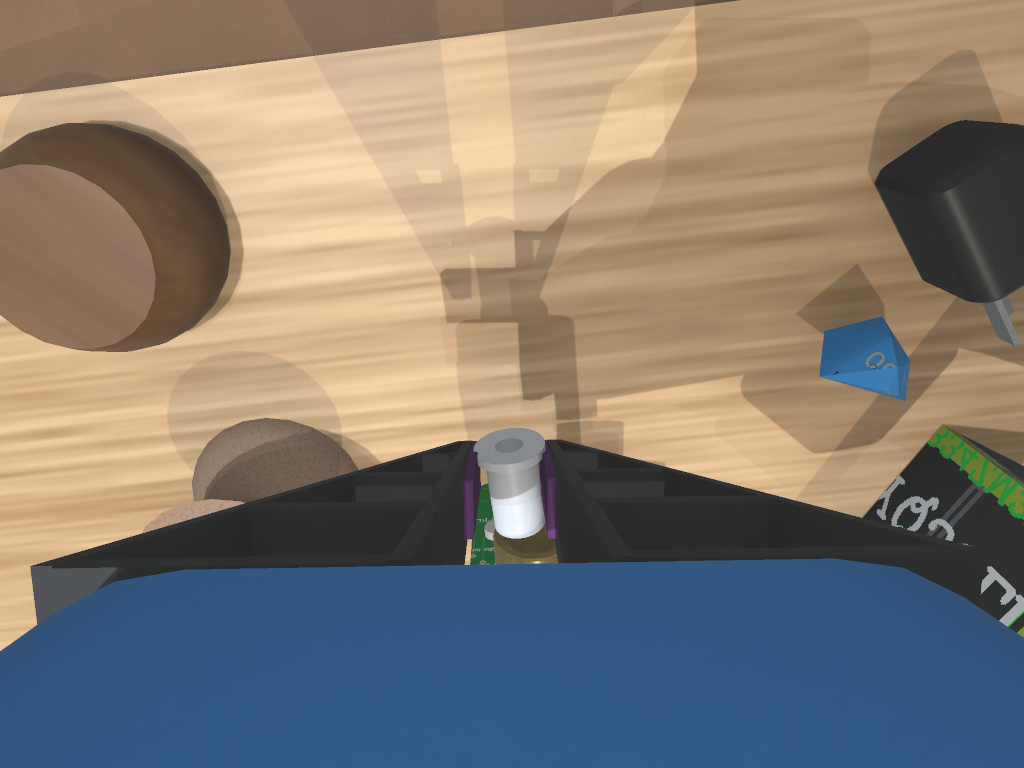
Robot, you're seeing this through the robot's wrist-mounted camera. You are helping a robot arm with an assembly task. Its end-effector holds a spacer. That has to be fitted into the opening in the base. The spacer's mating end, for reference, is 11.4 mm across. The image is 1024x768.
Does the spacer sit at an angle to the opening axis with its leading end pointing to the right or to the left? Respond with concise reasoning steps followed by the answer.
Leading end at (519, 522)
20 mm back along its center line: (509, 446)
If it were straight, that would be at (515, 445)
The difference has a component of 6.3 px to the left
At about 4.68 px/mm, that's 6.3 / 4.68 = 1.3 mm
Its back end leans asin(1.3 / 20) = 4° that way, so its leading end points to the right
Answer: right
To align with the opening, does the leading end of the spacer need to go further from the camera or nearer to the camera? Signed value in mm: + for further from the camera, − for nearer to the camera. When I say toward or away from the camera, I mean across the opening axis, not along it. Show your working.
Leading end at (519, 522), opening at (534, 532)
Gap along the axis ≈ 1.7 mm
Pushed straight in, it lands at (520, 528)
Its miss has a component of 4.6 px further from the camera
Scale that way ≈ 2.74 px/mm
Offset = 4.6 / 2.74 = 1.7 mm
Answer: -1.7
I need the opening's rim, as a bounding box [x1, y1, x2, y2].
[508, 516, 560, 549]
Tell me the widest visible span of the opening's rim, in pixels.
52 px
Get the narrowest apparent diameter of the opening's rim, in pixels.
32 px
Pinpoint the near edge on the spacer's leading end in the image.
(520, 538)
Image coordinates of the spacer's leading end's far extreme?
(519, 507)
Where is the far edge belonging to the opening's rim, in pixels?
(533, 516)
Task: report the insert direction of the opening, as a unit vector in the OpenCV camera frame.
[0.05, 0.91, 0.41]
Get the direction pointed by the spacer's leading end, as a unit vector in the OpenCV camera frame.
[0.12, 0.90, 0.41]
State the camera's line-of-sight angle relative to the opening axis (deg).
53 deg
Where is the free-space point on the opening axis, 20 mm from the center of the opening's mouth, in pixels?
(530, 455)
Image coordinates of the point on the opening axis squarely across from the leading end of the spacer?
(534, 526)
